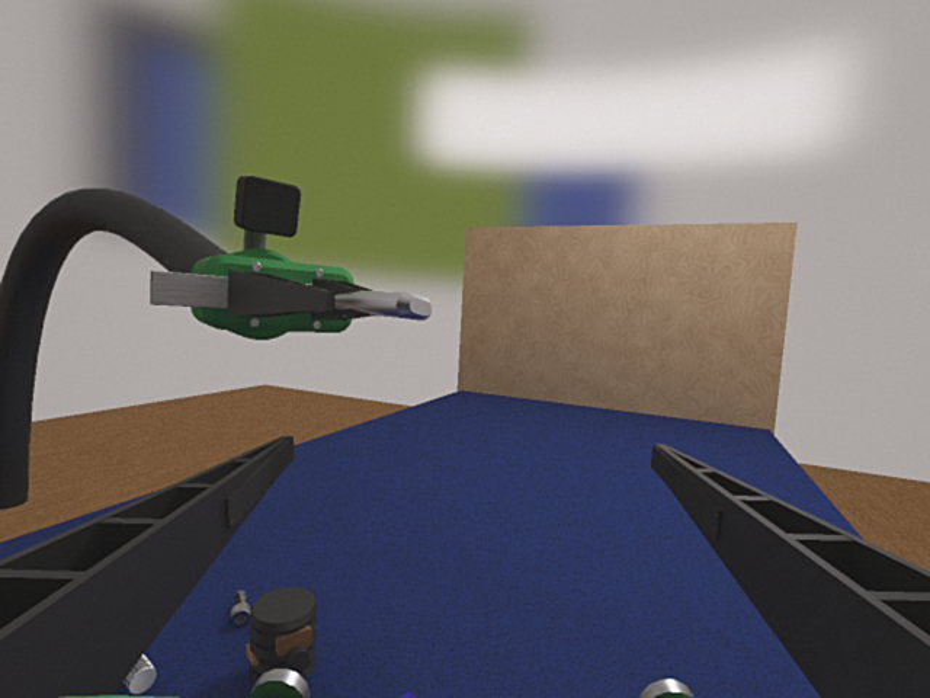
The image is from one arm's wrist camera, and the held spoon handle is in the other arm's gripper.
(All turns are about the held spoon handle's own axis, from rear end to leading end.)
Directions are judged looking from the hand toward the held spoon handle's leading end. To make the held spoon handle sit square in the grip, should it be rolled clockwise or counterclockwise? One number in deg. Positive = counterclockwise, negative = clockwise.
-11

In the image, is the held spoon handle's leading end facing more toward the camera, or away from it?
Toward
